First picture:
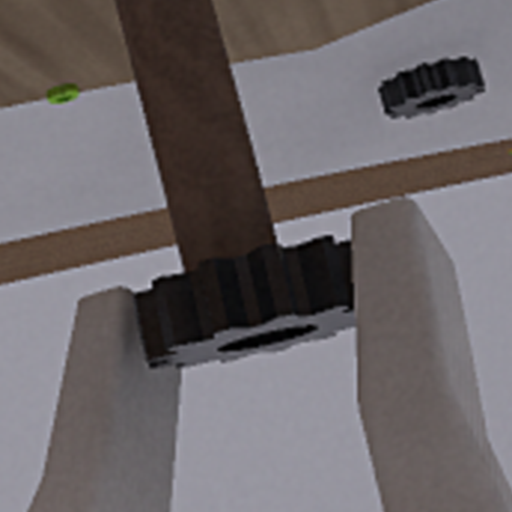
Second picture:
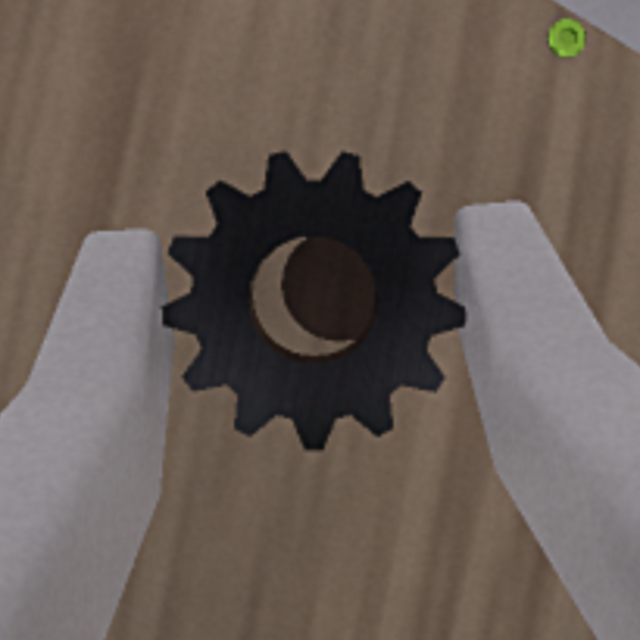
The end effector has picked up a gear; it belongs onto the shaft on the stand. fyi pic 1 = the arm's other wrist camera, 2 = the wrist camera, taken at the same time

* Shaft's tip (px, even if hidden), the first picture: x=233, y=269
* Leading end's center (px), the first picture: x=252, y=273
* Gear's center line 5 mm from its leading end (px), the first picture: x=263, y=318
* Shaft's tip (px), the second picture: x=339, y=284
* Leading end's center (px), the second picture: x=314, y=295
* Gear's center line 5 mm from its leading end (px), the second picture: x=313, y=299
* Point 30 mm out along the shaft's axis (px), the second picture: x=348, y=274
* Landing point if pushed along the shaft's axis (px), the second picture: x=314, y=295
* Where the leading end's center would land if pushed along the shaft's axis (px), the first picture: x=250, y=263
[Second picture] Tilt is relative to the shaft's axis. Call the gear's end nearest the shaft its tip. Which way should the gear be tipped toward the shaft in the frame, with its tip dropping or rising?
dropping
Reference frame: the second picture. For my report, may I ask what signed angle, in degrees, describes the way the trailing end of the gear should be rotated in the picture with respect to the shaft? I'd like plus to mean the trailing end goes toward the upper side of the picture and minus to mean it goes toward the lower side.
+4°
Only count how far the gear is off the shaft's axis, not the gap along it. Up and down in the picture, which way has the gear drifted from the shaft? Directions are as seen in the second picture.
Down
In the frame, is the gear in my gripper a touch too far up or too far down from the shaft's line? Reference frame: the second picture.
down
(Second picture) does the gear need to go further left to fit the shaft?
no
